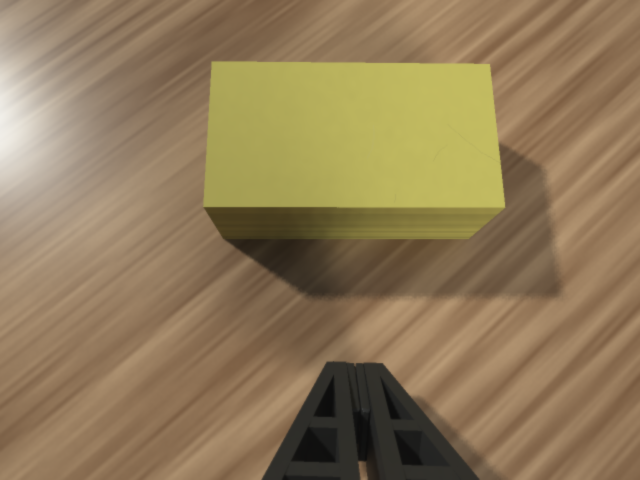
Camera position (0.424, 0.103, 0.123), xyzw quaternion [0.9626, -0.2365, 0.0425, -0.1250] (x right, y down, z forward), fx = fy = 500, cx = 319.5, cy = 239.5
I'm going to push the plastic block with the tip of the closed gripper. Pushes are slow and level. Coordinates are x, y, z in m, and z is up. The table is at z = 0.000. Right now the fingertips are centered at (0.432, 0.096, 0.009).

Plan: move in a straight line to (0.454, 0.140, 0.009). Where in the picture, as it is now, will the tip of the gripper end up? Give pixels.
(346, 178)

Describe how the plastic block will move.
It slides along with almost no turn.
